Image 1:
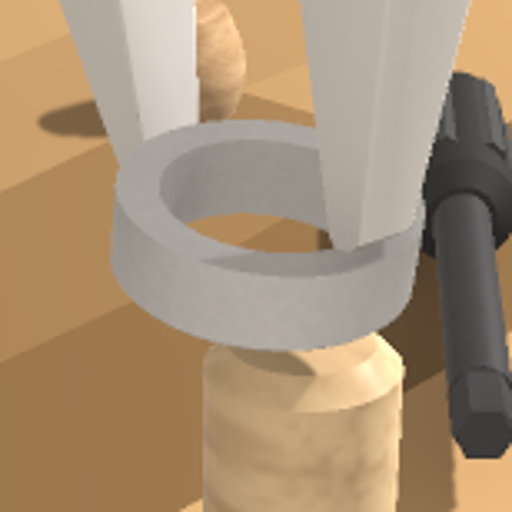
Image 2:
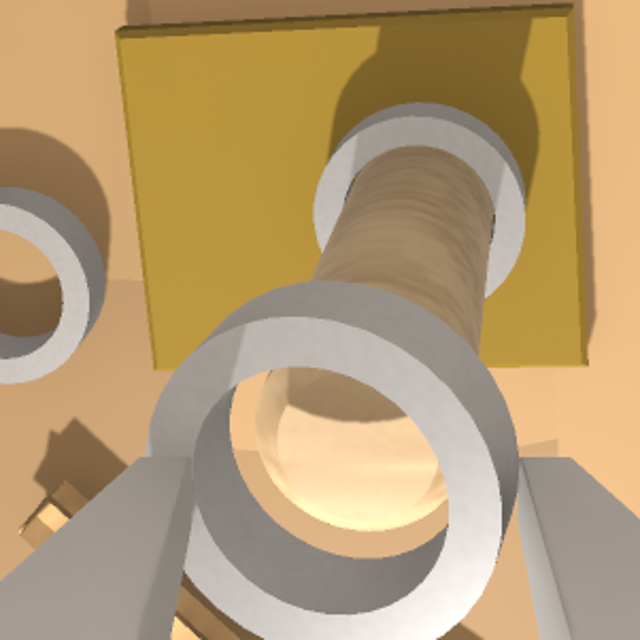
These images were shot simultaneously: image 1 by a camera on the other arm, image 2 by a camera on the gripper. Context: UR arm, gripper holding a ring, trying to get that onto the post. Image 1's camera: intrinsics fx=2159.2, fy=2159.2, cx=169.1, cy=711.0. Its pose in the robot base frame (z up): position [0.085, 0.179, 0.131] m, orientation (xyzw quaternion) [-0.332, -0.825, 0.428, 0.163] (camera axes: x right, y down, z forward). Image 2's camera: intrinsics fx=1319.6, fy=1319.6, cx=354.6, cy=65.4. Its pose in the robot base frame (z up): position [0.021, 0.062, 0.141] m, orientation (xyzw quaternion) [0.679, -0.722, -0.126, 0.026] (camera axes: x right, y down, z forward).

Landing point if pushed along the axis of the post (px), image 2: x=361, y=393
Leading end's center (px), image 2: x=347, y=444
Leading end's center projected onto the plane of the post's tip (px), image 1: x=260, y=355
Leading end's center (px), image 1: x=261, y=269
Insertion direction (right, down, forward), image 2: [0.13, -0.22, 0.97]
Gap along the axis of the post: 7 mm
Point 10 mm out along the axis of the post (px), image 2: x=335, y=527

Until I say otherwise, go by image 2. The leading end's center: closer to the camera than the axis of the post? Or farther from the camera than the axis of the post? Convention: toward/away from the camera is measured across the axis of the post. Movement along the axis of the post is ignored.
Closer

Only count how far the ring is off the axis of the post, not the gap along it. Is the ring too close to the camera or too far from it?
Too close

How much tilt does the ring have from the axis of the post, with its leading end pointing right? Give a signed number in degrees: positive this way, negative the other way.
+9

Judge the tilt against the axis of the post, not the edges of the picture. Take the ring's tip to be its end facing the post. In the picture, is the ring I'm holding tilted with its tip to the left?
No
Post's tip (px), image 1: x=302, y=341
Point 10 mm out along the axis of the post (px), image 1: x=305, y=216
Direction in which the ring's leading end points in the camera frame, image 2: [0.28, -0.21, 0.94]
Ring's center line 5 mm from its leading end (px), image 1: x=268, y=208
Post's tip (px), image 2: x=357, y=447
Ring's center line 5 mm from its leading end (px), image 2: x=322, y=483
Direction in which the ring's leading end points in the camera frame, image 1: [-0.08, 0.73, 0.67]
